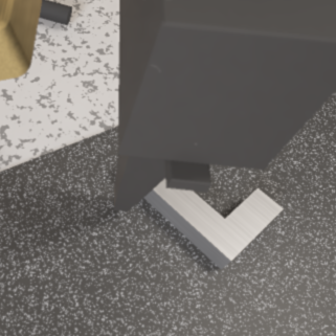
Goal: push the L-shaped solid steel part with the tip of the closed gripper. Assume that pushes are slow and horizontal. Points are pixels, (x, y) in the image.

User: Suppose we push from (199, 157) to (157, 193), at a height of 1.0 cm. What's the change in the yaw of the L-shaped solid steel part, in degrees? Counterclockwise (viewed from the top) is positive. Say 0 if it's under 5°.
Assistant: 25
